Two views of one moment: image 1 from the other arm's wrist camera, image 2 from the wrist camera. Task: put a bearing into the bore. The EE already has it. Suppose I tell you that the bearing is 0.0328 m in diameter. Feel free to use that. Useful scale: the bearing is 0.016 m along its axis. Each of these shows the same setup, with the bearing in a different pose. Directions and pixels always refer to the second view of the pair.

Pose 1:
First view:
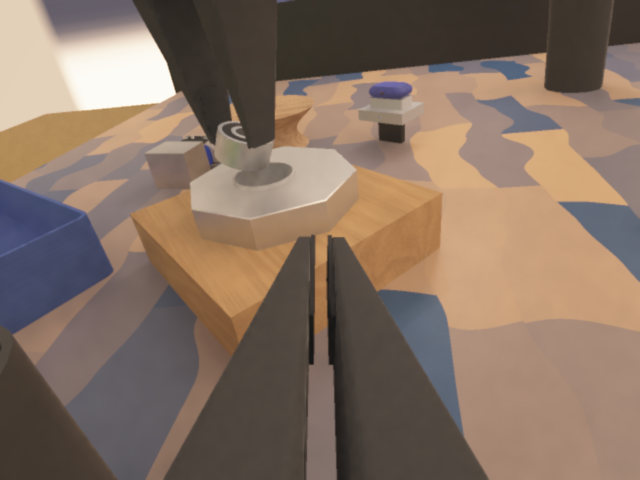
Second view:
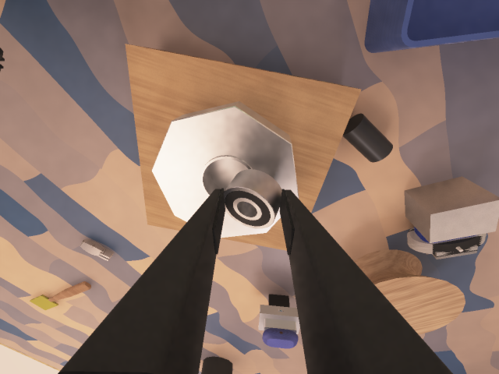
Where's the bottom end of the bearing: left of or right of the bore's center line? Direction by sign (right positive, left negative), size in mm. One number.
19.0
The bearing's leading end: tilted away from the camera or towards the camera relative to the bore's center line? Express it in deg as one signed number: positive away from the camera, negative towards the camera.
-15.9
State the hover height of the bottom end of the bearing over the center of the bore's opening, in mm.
6.2 mm

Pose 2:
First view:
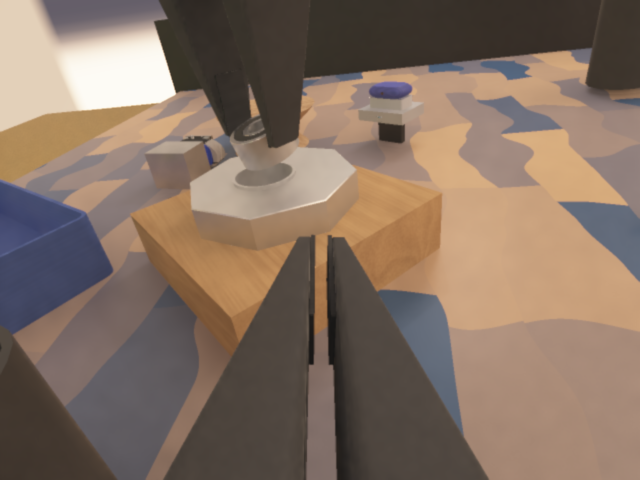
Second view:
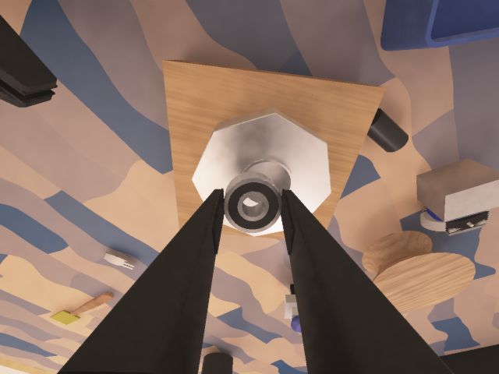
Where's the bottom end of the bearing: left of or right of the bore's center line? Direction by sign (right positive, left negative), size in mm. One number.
-10.5
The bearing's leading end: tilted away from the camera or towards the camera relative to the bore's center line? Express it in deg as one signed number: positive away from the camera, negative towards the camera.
15.3
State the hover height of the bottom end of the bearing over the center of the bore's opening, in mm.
14.6 mm

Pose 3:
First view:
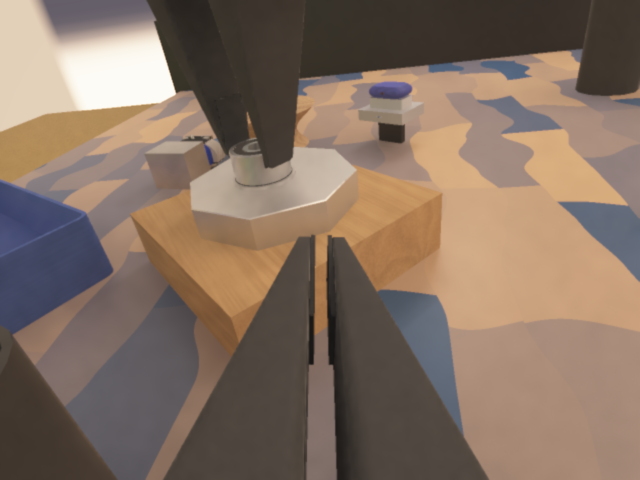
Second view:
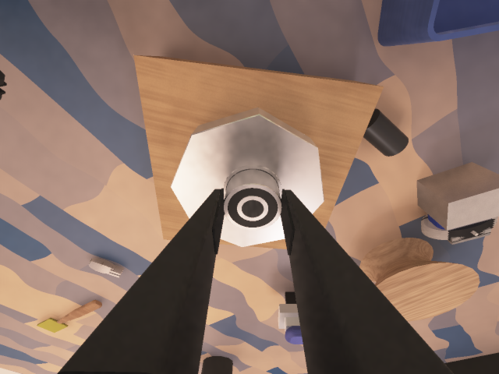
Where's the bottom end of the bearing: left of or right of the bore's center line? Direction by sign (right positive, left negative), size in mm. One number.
0.0
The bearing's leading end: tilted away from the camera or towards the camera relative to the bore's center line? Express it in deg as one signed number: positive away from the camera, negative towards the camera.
0.0
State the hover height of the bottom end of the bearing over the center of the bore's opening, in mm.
0.5 mm

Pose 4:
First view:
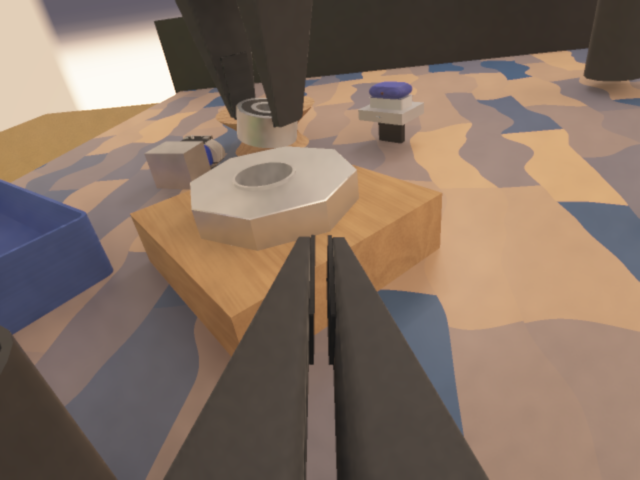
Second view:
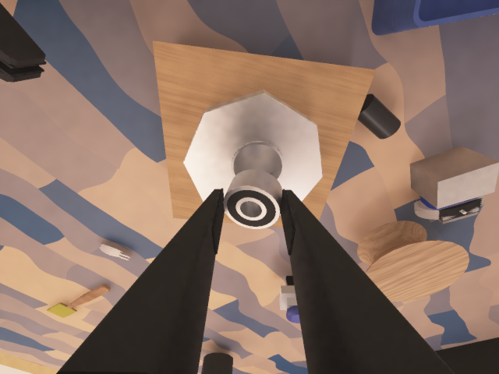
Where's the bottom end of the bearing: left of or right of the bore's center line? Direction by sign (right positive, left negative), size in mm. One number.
-1.9
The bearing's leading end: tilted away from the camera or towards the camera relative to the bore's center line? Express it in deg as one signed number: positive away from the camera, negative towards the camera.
-5.3
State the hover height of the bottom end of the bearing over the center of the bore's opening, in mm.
20.4 mm

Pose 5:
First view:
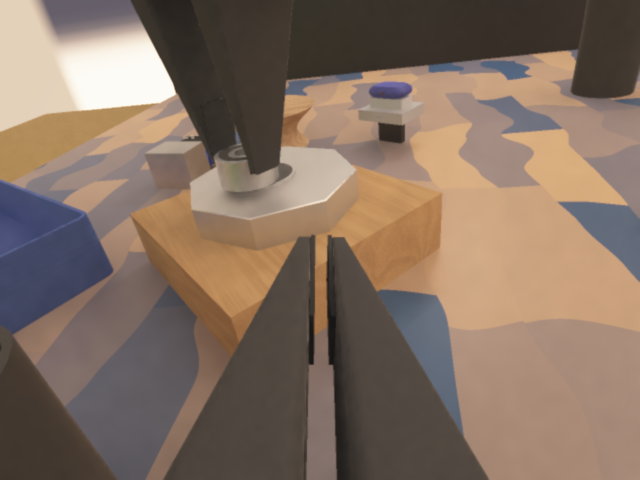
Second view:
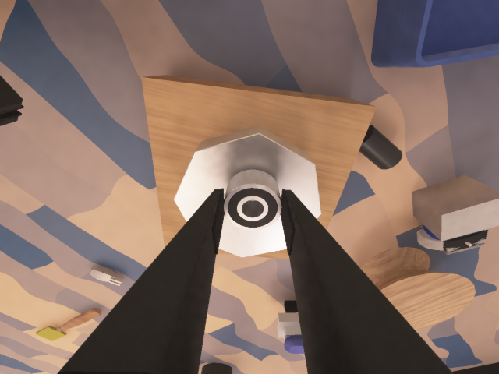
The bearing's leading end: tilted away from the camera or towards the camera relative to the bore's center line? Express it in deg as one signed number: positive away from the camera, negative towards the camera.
-1.5
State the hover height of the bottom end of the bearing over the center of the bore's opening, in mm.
0.6 mm

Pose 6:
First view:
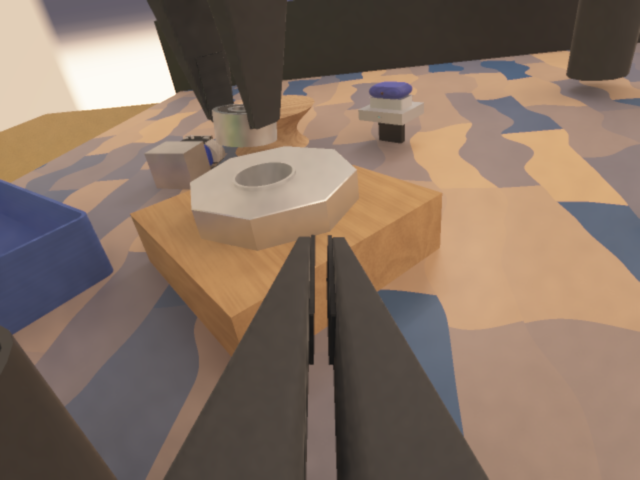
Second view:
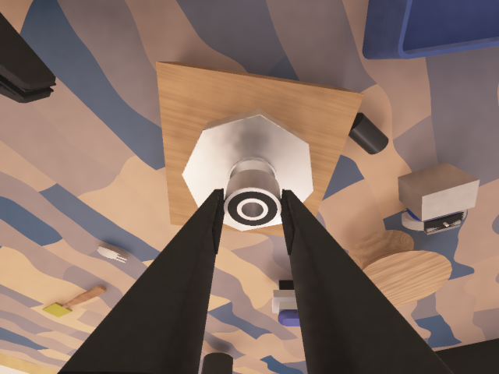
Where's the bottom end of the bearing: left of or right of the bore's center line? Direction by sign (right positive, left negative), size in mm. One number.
0.4
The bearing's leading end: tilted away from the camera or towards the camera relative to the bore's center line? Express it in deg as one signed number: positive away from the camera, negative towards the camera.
-8.3
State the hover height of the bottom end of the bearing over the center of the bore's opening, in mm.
22.4 mm
